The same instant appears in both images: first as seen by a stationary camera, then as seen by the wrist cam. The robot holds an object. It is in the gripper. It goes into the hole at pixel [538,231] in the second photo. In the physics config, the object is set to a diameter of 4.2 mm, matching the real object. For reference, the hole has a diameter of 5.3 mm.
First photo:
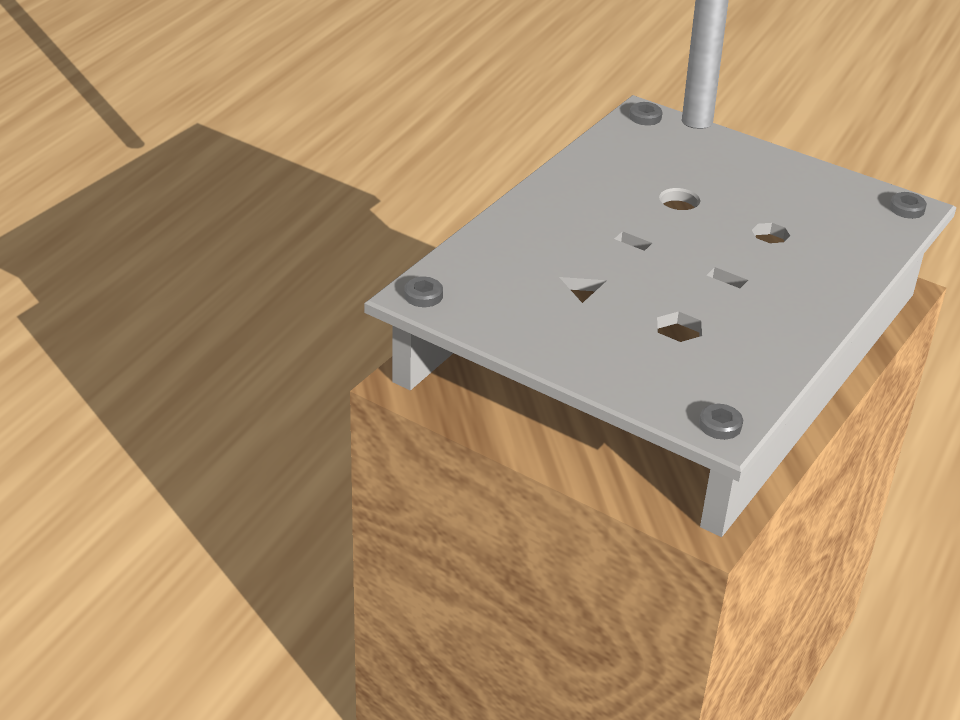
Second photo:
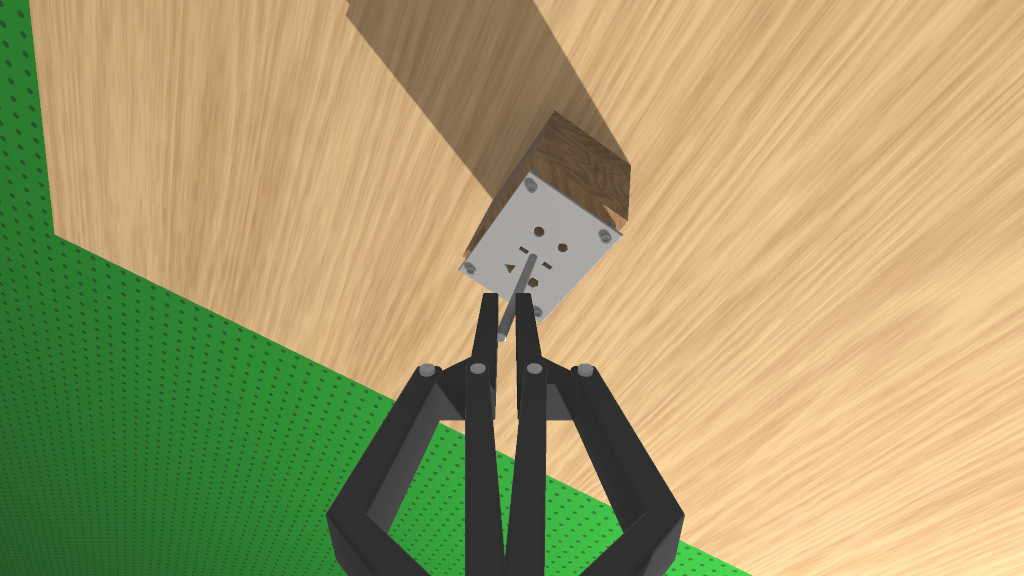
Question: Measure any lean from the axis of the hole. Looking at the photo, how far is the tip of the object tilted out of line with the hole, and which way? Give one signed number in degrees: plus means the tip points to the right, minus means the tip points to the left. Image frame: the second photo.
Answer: 1.9°
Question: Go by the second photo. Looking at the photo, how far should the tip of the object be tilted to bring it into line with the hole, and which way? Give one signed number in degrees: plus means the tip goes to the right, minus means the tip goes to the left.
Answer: -1.9°
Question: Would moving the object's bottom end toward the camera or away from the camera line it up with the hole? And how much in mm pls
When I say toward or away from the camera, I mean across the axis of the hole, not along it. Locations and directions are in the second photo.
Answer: 5.3 mm toward
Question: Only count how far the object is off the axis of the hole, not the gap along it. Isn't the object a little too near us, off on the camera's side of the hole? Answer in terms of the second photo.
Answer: No
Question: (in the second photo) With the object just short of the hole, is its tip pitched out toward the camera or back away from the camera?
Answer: Back away from the camera
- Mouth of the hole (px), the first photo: [679, 199]
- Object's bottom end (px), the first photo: [697, 123]
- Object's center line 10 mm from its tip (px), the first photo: [705, 52]
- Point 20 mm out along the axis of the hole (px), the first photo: [697, 74]
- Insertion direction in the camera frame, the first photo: [-0.04, 0.78, 0.62]
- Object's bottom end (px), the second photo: [533, 257]
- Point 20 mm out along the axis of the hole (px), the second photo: [531, 252]
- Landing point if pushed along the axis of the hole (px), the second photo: [538, 241]
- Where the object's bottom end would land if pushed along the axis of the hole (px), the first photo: [683, 219]
